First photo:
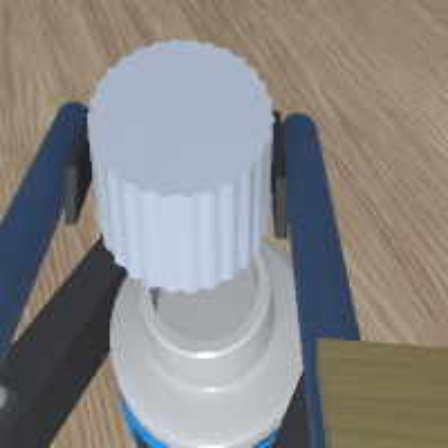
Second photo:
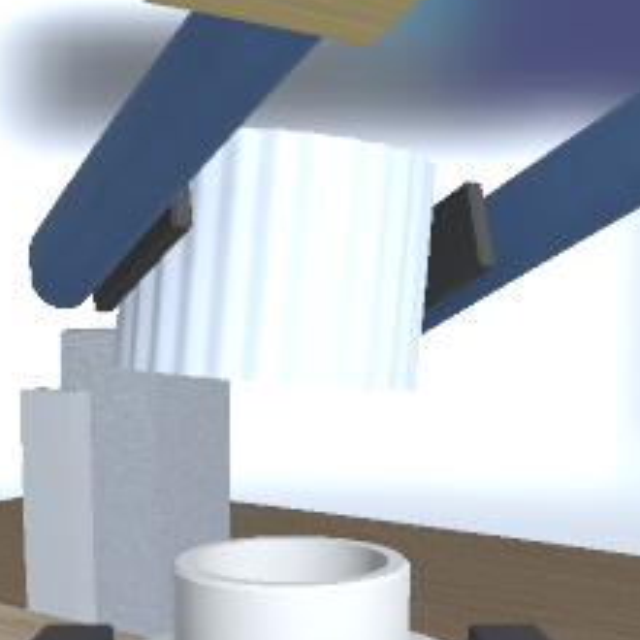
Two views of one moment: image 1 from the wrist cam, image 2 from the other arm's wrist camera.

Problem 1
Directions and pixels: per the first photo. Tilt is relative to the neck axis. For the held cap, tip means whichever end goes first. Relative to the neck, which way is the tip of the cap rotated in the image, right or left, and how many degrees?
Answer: Left, 5 degrees
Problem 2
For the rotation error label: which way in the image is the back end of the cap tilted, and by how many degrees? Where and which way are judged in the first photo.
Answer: Right, 5°
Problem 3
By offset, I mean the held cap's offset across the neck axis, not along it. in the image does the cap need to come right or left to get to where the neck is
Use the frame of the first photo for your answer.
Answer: right
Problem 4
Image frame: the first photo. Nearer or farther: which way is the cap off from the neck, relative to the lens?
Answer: Farther
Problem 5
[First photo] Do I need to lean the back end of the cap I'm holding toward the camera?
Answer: No.
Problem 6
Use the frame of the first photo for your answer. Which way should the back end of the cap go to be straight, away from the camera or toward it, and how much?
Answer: Away from the camera, 2 degrees.
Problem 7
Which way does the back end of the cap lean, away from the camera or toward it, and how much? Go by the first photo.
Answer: Toward the camera, 2 degrees.
